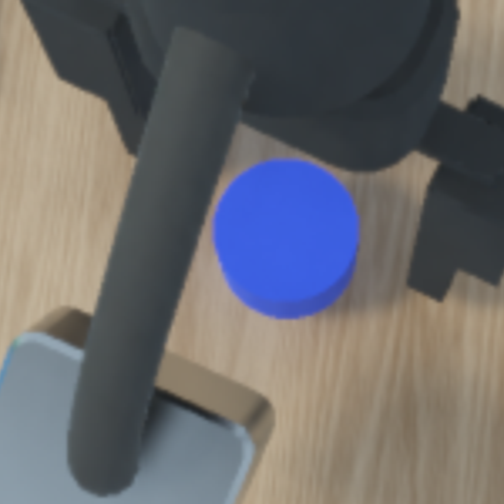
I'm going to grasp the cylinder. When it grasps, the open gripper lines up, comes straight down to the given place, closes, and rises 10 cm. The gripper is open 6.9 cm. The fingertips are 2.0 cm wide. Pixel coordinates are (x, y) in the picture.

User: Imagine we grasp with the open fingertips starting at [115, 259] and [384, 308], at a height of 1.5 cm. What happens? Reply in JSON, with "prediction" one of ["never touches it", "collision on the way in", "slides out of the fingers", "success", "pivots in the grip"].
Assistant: {"prediction": "success"}
